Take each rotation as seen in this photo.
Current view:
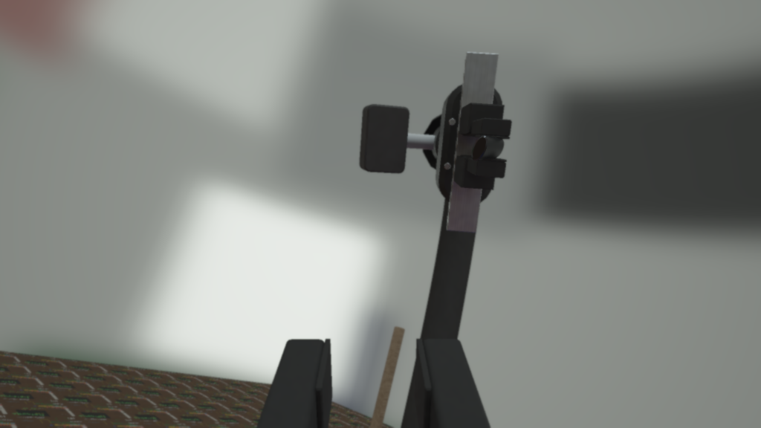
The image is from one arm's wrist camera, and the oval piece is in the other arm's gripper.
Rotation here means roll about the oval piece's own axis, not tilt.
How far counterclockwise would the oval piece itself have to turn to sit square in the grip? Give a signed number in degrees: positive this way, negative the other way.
16.6
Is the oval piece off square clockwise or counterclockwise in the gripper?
clockwise
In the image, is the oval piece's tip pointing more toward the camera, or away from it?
toward
